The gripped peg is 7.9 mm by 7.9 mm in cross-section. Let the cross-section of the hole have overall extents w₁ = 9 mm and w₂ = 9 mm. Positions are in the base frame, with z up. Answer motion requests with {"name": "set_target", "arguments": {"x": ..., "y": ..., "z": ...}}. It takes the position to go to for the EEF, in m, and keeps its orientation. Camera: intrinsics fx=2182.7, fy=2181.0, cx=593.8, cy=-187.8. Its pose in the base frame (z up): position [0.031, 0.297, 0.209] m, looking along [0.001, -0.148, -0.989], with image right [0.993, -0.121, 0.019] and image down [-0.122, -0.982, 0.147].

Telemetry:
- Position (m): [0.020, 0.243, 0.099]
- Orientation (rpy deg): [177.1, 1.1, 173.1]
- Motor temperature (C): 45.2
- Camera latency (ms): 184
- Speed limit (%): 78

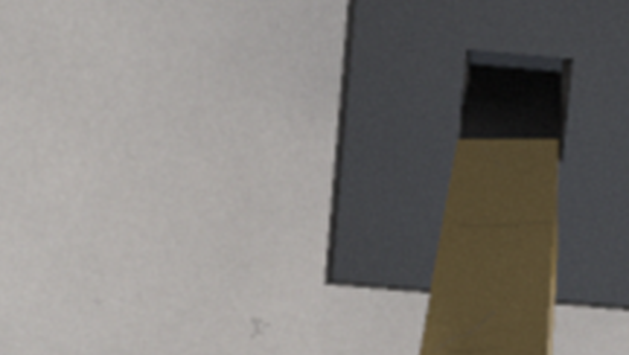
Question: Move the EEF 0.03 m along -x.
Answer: {"name": "set_target", "arguments": {"x": -0.010, "y": 0.243, "z": 0.099}}
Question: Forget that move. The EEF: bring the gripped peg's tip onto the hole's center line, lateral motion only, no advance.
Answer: {"name": "set_target", "arguments": {"x": 0.021, "y": 0.246, "z": 0.099}}
